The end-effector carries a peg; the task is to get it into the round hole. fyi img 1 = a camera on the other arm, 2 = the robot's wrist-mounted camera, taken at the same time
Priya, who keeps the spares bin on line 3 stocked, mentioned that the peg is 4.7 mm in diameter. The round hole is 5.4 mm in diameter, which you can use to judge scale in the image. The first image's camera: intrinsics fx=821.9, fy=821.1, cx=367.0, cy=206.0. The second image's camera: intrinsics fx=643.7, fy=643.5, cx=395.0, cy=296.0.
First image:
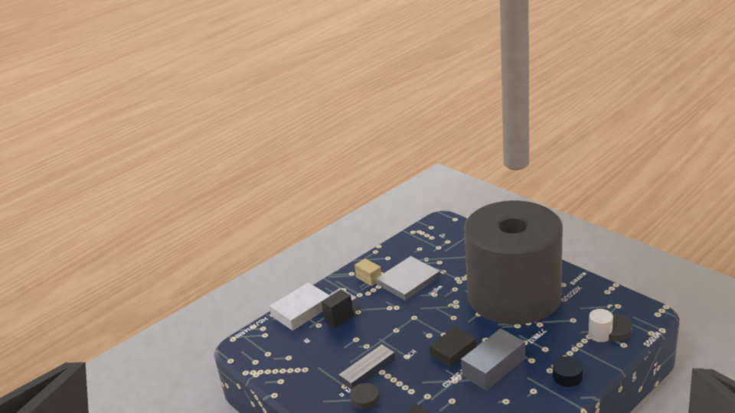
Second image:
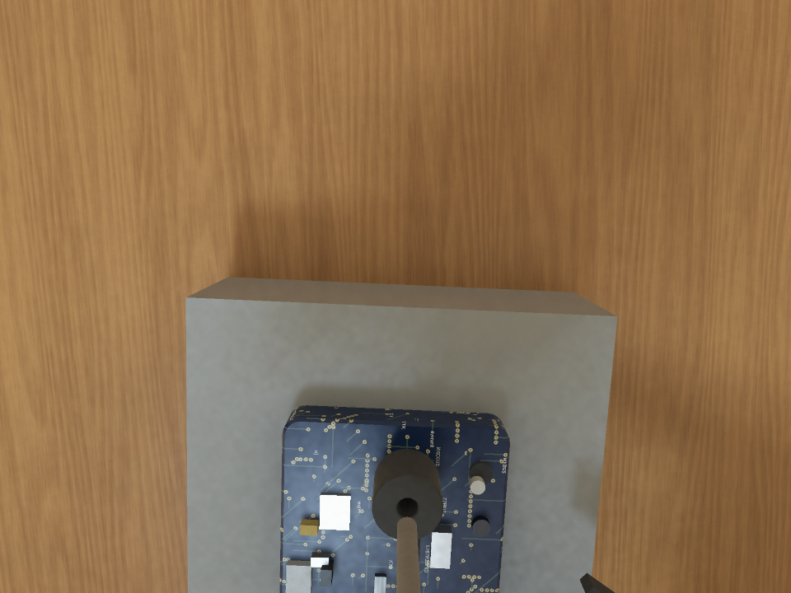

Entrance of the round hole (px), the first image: (512, 224)
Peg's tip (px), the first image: (516, 165)
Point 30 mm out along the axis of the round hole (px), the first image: (510, 75)
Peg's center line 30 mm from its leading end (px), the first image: (514, 4)
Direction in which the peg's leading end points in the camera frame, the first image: [0.10, 0.85, 0.51]
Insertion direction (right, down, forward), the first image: [0.10, 0.85, 0.51]
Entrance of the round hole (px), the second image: (407, 508)
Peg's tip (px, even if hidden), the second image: (406, 525)
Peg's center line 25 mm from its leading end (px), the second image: (408, 588)
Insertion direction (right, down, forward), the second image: [0.00, -0.16, 0.99]
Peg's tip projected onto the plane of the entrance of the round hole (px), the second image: (406, 501)
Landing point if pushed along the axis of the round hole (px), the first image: (517, 219)

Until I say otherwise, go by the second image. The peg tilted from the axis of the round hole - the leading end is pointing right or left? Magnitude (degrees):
0°

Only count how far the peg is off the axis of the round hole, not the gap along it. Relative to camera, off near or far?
Near

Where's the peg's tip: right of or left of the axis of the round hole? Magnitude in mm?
Left, 0.3 mm

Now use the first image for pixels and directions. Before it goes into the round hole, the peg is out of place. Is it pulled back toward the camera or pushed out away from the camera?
Pushed out

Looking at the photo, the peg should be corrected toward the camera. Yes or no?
Yes
